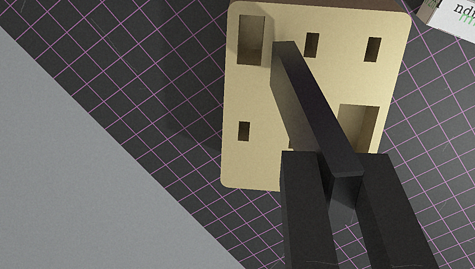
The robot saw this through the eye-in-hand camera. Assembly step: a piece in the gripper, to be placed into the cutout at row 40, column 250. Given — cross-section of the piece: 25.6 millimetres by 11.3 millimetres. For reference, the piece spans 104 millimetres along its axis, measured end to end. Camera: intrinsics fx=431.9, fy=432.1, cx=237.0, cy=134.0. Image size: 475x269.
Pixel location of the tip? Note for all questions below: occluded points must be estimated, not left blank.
(281, 62)
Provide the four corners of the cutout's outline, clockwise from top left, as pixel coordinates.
(239, 14), (265, 16), (260, 65), (236, 64)
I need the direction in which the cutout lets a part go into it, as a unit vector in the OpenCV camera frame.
[0.06, -0.52, 0.85]
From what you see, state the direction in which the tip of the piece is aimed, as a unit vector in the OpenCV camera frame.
[-0.12, -0.59, 0.80]
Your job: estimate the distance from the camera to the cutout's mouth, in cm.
24.0 cm
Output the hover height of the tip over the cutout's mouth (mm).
8 mm
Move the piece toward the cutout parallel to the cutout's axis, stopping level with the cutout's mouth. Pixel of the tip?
(280, 56)
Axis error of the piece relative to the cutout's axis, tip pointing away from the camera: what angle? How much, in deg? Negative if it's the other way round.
-6
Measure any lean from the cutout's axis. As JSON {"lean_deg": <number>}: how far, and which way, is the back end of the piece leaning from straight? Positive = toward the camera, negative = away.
{"lean_deg": -6}
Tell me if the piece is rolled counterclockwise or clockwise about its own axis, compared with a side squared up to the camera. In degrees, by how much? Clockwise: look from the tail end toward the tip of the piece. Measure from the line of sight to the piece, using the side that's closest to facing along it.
Clockwise, 25°
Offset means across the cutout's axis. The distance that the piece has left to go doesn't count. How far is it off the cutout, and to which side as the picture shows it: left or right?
16 mm to the right
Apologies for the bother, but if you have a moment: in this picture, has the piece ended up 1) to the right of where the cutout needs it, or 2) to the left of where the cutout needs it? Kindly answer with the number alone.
1
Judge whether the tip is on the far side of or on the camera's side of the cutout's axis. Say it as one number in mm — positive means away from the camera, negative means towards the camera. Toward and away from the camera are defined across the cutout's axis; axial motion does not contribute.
9
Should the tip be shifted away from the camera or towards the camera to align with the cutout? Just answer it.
Towards
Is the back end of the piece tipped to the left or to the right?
right
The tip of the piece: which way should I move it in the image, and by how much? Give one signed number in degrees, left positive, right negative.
-10°
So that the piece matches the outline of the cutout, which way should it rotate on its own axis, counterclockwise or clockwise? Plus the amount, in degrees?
Clockwise, 3°
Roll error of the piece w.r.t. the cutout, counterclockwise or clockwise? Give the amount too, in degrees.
Counterclockwise, 3°
